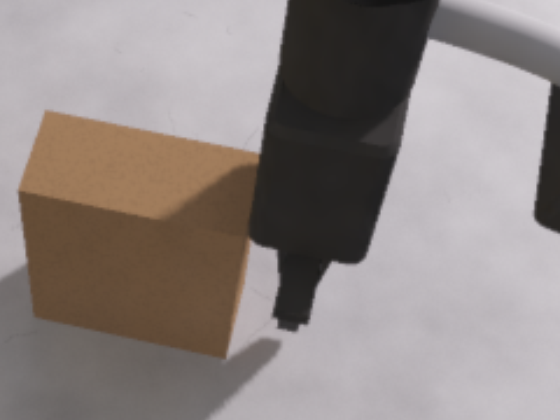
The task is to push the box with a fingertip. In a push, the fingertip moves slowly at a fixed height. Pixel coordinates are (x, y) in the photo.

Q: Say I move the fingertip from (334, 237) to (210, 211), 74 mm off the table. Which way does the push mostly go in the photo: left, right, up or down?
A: left

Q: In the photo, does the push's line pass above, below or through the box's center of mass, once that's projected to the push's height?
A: Through it

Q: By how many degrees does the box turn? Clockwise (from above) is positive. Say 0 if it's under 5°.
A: 0
